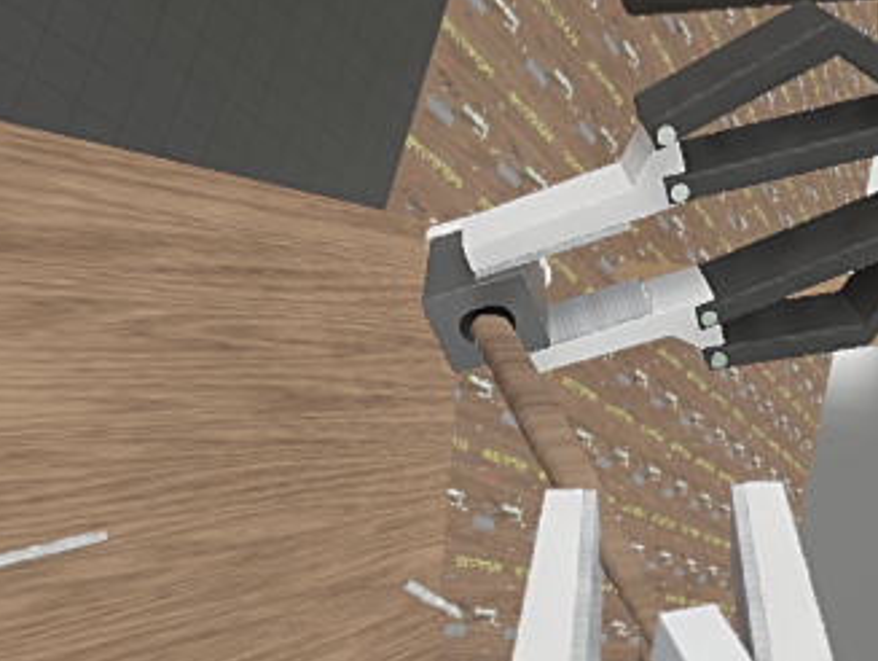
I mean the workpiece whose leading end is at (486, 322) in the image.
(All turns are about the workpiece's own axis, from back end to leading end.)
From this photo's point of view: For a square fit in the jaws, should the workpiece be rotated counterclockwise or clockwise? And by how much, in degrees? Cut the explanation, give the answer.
Counterclockwise, 11 degrees
